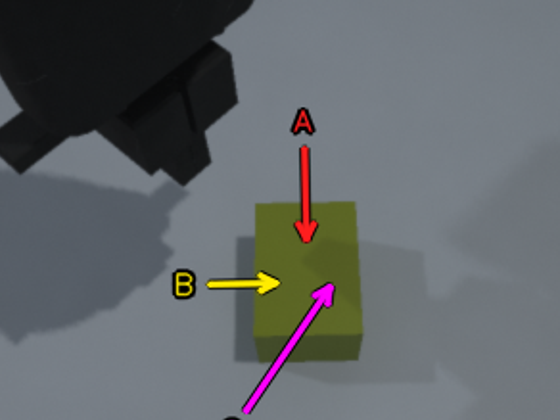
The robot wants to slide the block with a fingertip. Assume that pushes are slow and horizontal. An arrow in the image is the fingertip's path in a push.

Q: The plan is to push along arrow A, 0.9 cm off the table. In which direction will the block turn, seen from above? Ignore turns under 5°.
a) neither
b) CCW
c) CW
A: a
